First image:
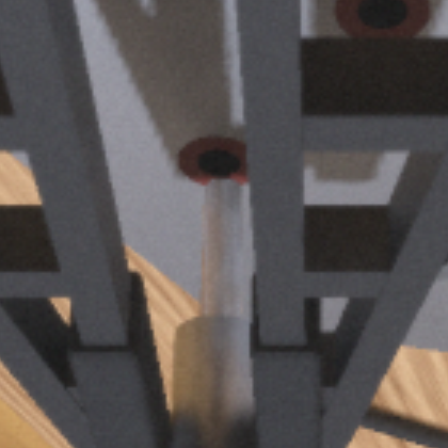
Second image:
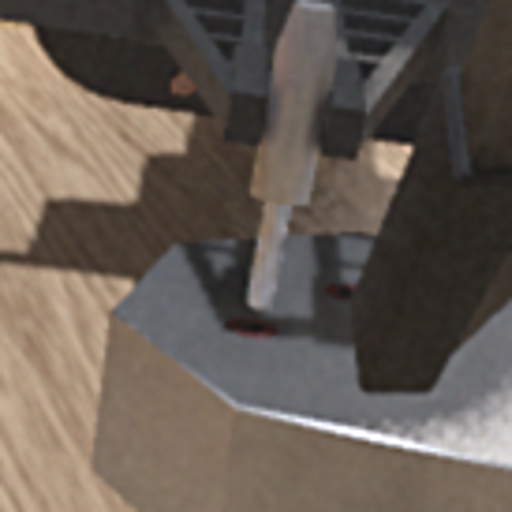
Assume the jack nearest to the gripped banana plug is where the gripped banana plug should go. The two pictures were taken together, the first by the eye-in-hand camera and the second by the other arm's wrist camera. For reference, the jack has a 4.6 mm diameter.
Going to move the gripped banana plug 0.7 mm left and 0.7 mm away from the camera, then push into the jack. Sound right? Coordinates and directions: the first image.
Yes. It's already straight, so go ahead.
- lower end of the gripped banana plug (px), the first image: (224, 185)
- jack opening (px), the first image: (219, 162)
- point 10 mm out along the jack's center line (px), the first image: (213, 244)
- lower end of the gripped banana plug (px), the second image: (259, 307)
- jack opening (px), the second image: (251, 328)
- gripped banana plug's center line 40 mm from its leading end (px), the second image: (305, 53)
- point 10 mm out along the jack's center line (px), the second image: (260, 267)
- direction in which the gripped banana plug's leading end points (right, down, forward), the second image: [-0.11, 0.91, 0.39]
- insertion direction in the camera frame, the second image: [-0.08, 0.92, 0.39]
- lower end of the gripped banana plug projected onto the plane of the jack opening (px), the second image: (256, 327)
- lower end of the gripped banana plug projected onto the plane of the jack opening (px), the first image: (226, 159)
